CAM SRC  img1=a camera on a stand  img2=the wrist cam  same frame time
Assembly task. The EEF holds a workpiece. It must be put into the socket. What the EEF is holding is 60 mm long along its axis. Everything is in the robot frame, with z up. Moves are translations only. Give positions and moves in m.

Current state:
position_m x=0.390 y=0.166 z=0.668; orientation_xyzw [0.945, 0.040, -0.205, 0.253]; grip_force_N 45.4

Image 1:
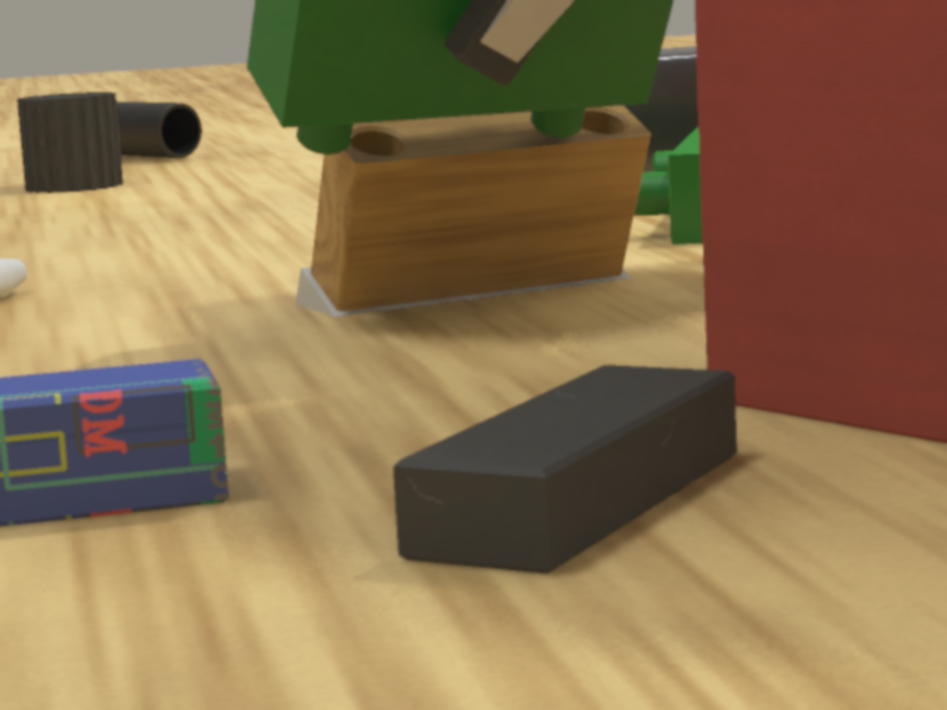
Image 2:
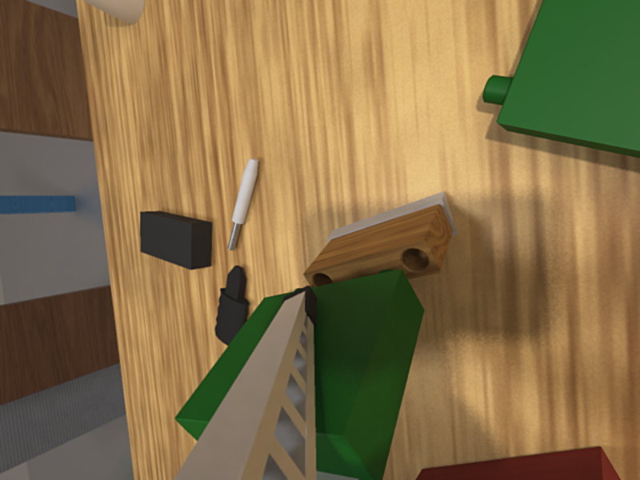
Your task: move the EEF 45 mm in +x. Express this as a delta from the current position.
x=0.045 y=0.000 z=0.000
